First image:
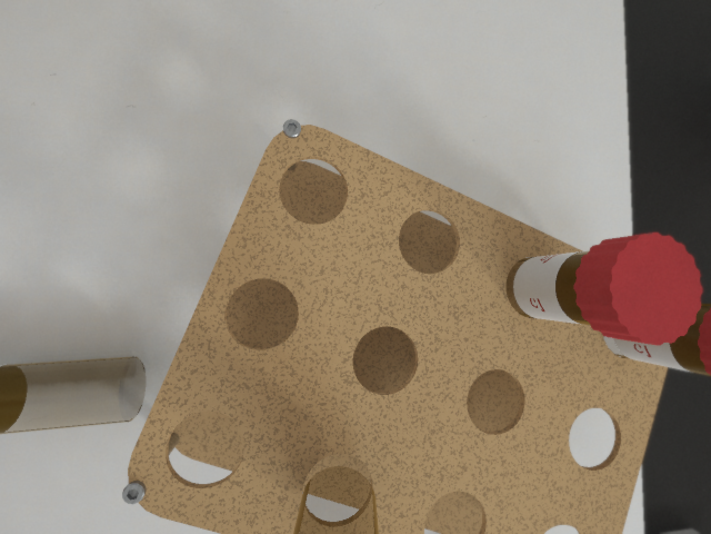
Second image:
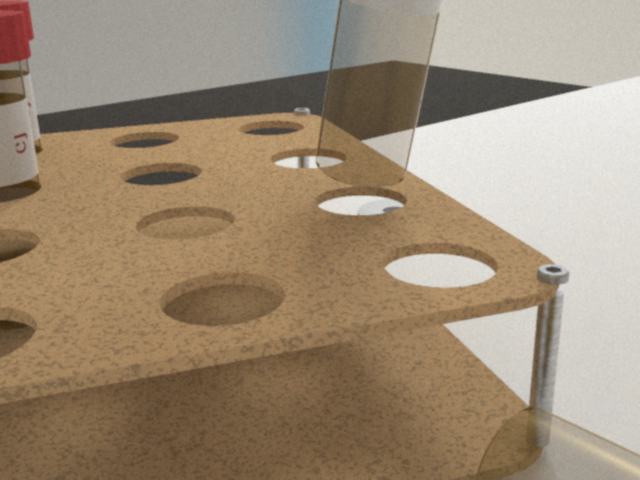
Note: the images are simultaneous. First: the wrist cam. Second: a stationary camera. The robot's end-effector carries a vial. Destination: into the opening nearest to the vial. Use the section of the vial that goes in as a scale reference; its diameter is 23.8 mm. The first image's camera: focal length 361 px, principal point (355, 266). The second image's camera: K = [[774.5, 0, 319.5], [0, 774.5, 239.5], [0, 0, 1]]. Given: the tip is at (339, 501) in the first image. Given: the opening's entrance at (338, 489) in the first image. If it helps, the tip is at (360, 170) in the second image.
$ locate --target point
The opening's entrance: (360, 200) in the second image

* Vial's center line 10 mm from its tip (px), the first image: (337, 523)
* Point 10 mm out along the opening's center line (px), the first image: (342, 507)
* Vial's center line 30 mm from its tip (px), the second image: (380, 57)
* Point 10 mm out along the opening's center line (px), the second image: (360, 163)
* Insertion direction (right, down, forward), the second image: [0.02, 0.93, 0.36]
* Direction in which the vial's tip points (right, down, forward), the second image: [-0.14, 0.88, 0.46]
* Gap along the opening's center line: 8.6 mm
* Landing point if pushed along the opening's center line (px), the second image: (360, 201)
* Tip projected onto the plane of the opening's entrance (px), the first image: (335, 486)
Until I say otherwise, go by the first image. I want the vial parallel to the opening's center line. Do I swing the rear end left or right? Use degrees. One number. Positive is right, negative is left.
12
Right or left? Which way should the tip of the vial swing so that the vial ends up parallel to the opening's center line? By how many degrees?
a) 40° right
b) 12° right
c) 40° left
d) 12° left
d
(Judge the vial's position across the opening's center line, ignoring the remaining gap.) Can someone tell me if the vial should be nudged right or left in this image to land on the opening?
It should be nudged right.
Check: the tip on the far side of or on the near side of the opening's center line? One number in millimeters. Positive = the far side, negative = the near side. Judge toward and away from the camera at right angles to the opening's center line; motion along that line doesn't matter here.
-1.4
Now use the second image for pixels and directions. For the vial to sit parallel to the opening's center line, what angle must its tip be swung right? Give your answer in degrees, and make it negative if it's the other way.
10
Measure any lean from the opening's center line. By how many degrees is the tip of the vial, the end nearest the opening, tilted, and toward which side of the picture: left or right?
10° to the left
